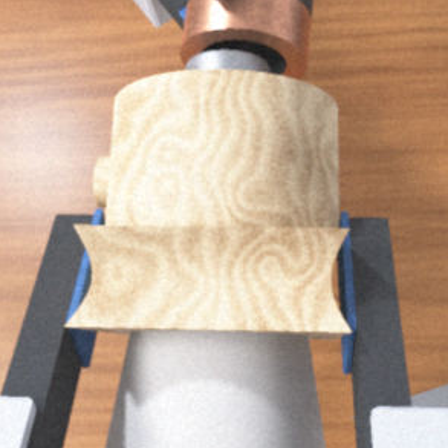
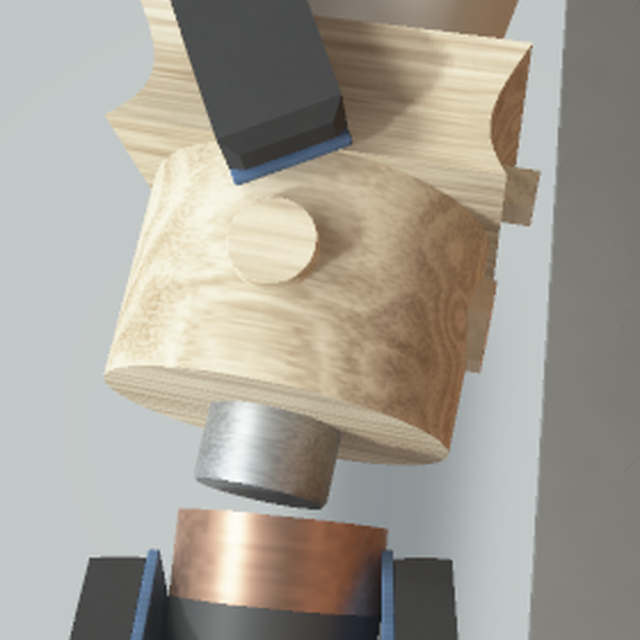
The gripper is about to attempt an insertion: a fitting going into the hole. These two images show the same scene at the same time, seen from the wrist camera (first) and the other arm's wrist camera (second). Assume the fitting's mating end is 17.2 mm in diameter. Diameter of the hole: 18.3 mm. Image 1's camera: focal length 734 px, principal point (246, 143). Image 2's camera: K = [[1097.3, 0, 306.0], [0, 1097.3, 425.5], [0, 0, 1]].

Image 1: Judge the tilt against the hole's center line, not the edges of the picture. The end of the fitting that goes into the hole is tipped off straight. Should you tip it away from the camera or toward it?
away
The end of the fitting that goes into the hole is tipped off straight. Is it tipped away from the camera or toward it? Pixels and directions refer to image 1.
toward
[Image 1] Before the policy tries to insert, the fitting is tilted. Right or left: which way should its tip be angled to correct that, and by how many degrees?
Right, 5 degrees
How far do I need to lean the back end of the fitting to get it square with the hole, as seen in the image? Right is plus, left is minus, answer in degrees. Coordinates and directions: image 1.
-5°
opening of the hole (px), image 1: (243, 62)
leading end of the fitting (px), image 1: (227, 66)
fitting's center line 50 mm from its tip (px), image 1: (220, 317)
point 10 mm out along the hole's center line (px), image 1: (238, 105)
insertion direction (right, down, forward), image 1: [0.11, -0.92, 0.38]
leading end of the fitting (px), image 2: (258, 494)
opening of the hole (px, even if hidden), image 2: (283, 519)
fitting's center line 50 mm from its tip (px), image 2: (341, 131)
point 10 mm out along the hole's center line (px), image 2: (291, 442)
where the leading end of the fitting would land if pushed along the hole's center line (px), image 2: (256, 516)
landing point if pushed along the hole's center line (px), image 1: (229, 54)
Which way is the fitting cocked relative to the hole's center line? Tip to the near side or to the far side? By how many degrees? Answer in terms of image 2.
near side, 3°
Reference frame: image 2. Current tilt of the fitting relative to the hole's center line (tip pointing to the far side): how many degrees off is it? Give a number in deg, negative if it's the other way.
-3
